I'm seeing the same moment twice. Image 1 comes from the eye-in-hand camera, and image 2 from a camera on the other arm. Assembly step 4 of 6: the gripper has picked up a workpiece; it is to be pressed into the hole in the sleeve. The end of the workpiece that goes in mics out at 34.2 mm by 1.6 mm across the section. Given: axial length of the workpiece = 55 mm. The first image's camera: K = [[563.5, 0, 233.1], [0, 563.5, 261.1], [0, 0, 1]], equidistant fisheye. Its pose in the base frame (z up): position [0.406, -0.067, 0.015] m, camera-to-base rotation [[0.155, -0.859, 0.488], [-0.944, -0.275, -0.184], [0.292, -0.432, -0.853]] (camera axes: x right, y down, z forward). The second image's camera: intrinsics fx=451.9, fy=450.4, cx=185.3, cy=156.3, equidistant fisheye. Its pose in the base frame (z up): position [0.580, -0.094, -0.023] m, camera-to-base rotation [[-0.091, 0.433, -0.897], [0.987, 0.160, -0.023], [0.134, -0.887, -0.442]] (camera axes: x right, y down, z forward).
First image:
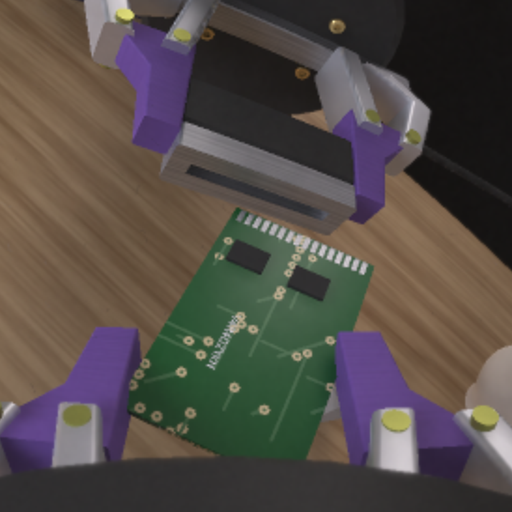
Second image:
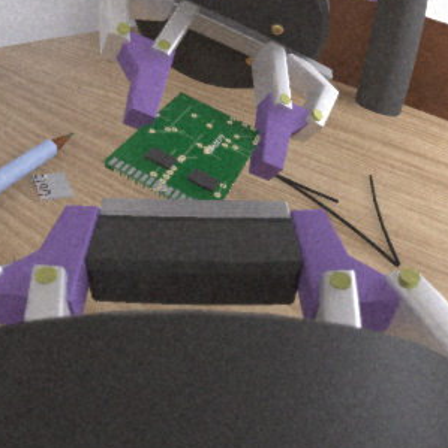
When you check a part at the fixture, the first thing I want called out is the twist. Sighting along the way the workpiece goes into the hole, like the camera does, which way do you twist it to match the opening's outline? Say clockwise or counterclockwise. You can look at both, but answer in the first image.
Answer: clockwise

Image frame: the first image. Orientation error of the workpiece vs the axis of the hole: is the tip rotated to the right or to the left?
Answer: Right

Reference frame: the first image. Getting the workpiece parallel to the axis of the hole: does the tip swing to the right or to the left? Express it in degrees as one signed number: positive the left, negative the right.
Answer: 18

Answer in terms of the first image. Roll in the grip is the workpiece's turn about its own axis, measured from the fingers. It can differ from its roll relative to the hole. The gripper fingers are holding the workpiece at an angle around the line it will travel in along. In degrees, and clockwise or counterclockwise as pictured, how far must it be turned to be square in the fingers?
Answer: 9 degrees, counterclockwise

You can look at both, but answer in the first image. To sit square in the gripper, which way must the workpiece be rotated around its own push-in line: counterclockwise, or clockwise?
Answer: It must be rotated counterclockwise, by 9 degrees.

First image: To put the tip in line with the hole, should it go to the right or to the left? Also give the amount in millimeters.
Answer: Left, 10.5 mm

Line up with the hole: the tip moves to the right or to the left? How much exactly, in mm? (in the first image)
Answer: Left, 10.5 mm

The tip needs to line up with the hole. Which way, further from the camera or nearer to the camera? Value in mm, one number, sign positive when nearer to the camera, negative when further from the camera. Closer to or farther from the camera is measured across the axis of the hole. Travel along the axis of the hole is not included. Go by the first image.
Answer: 3.3

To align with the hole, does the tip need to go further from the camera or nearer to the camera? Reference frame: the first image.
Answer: Nearer

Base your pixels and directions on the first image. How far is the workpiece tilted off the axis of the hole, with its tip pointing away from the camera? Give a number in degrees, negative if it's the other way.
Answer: 11

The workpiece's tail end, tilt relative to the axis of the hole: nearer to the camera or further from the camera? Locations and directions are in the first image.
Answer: Nearer
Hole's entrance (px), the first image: (260, 193)
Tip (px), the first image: (304, 237)
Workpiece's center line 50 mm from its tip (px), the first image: (215, 425)
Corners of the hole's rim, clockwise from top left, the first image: (191, 164), (330, 213), (322, 220), (185, 173)
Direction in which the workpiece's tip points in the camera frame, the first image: [0.39, -0.69, 0.62]
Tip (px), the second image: (154, 192)
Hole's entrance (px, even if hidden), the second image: (194, 221)
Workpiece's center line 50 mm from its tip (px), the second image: (216, 118)
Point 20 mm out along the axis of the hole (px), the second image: (195, 179)
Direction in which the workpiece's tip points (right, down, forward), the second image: [-0.39, 0.47, -0.79]
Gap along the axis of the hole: 9.8 mm
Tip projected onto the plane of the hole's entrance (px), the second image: (151, 214)
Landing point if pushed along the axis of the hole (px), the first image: (304, 203)
